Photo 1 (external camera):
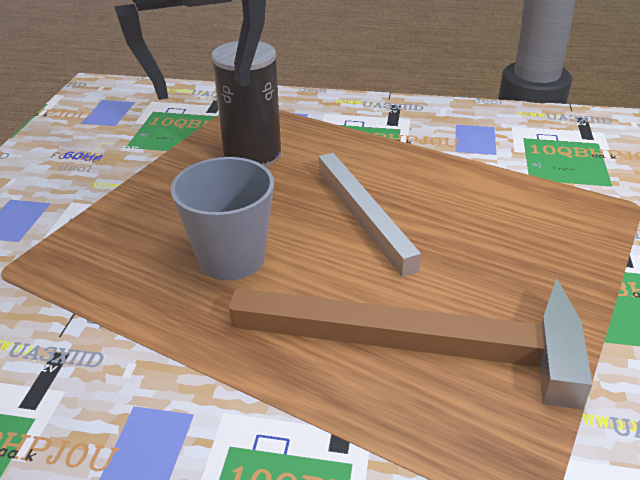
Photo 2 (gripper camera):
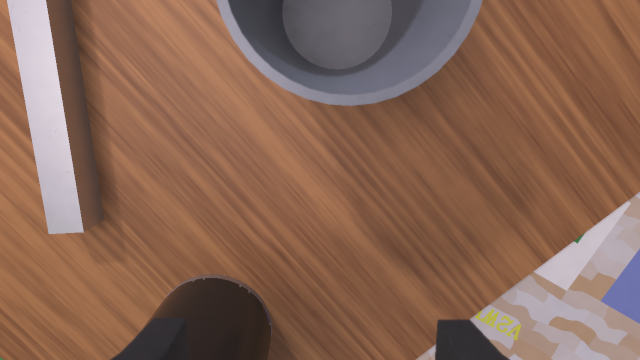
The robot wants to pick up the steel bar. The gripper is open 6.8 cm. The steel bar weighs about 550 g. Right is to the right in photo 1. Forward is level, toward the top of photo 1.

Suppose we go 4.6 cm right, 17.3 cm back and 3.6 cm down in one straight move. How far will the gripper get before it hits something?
All the way
